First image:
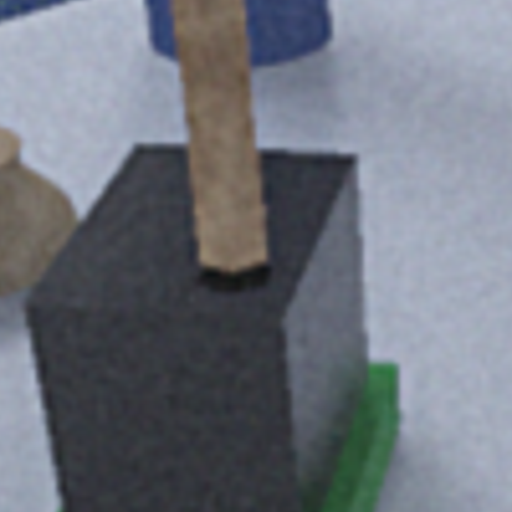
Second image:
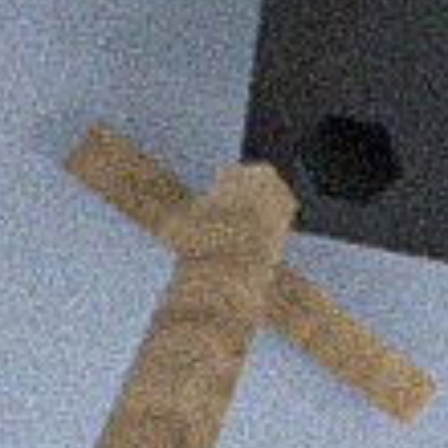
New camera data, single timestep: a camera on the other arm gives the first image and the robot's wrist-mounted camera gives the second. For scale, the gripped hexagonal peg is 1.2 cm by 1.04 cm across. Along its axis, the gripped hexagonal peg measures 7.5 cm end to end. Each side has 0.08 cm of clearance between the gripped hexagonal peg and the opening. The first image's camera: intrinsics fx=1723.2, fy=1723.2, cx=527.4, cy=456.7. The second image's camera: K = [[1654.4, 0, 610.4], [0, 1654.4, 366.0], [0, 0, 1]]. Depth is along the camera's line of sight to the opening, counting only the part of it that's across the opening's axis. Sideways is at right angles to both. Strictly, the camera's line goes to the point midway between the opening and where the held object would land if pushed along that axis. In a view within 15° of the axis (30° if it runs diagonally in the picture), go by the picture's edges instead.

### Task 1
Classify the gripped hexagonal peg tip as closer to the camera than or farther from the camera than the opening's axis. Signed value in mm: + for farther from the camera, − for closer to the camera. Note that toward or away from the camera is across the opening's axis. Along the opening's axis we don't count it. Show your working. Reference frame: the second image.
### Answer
The second image: tip at (250, 202), opening at (349, 162)
The first image: tip at (233, 253), opening at (234, 274)
Let g be the gap along the axis, d the offset away from the second image's camera, and s the offset to the right in the second image
s ≈ -10.1 mm
In the second image it looks 8.5 mm out along the axis: 0.45 g + 0.89 d + 0.05 s = 8.5
In the first image it looks 3.4 mm out along the axis: 0.88 g - 0.2 d + 0.43 s = 3.4
Solving: g = 10.0 mm, d = 5.1 mm
So: 5.1

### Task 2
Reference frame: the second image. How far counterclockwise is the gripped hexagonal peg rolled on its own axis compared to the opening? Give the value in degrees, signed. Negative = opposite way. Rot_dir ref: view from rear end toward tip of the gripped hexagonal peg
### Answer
14

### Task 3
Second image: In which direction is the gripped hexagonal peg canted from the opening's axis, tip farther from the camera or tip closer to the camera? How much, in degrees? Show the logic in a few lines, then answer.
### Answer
If it were straight, the gripped hexagonal peg would be seen about 29° from end-on
It's seen about 29° from end-on
Its rear end leans 29 - 29 = 0°
So: 0°

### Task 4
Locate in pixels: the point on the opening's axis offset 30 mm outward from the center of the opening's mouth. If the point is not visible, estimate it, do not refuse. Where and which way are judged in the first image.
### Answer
(217, 110)

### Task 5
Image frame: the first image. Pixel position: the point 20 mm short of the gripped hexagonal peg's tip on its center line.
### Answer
(222, 139)

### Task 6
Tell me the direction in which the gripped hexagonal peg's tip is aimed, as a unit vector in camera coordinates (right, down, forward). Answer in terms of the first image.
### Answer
[-0.01, 0.82, 0.57]

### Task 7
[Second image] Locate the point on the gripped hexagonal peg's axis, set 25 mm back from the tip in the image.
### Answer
(210, 303)

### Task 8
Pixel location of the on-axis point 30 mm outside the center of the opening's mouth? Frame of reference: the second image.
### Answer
(316, 275)

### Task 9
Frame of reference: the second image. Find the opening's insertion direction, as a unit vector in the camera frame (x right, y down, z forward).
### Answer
[-0.01, -0.54, 0.84]

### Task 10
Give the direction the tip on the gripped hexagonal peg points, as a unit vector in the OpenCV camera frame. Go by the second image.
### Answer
[-0.01, -0.54, 0.84]

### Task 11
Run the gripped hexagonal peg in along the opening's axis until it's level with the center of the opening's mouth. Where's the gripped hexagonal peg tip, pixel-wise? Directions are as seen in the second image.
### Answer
(263, 168)

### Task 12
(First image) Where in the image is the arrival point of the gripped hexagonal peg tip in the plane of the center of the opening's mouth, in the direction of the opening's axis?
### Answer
(239, 306)
